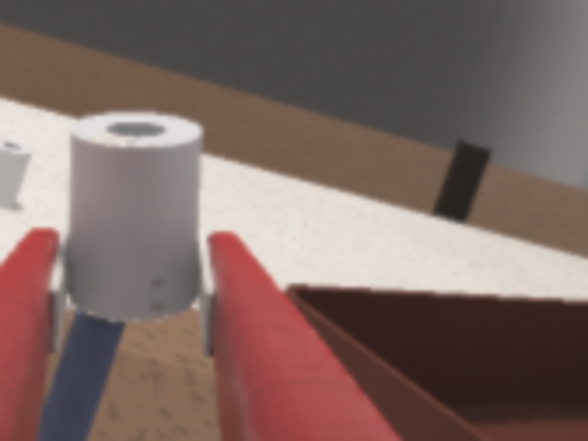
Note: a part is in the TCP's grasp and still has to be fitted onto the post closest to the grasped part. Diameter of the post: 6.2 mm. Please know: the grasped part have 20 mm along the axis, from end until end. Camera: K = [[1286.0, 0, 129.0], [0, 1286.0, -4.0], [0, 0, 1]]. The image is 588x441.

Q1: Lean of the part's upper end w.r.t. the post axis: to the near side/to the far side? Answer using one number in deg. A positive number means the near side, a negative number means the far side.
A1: 3
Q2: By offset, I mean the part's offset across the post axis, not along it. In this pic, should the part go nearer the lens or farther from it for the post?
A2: Farther
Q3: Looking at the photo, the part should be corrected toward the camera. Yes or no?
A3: No
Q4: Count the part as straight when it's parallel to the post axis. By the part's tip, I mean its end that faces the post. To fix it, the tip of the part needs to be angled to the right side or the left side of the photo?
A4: It needs to be angled to the left side.
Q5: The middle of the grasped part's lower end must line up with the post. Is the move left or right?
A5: Left
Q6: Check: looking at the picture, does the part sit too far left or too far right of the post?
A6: Too far right
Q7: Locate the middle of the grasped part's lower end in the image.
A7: [132, 296]
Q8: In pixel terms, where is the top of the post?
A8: [100, 316]
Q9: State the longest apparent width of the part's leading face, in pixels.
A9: 129 px
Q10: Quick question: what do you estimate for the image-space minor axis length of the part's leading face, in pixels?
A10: 49 px
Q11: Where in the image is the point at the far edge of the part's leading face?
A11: [138, 273]
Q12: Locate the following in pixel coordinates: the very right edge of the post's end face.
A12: [125, 325]
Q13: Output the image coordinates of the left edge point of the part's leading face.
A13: [68, 292]
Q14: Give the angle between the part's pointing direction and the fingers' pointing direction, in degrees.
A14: 90 degrees
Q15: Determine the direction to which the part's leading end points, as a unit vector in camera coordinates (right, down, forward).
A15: [-0.02, 0.99, 0.15]
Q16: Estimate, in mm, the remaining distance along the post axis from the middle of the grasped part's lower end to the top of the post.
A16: 5.0 mm
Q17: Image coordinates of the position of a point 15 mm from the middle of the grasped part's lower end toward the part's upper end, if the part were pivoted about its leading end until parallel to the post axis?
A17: [172, 174]
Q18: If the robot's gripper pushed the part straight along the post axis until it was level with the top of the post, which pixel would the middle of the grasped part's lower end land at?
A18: [118, 336]
